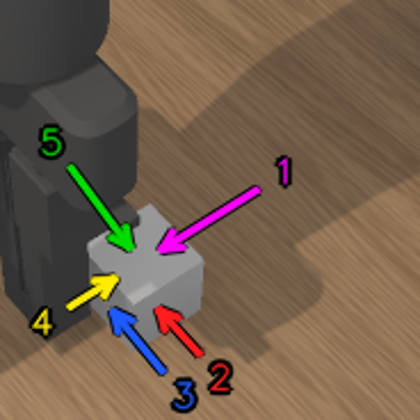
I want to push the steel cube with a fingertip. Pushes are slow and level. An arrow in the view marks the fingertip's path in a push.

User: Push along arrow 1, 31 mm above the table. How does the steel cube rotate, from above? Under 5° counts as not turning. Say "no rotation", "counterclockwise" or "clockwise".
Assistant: no rotation

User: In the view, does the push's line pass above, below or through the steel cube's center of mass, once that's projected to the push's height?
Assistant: Through it

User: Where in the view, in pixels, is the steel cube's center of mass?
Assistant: (141, 278)

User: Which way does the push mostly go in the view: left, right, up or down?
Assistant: left

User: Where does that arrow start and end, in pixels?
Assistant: From (256, 190) to (162, 249)
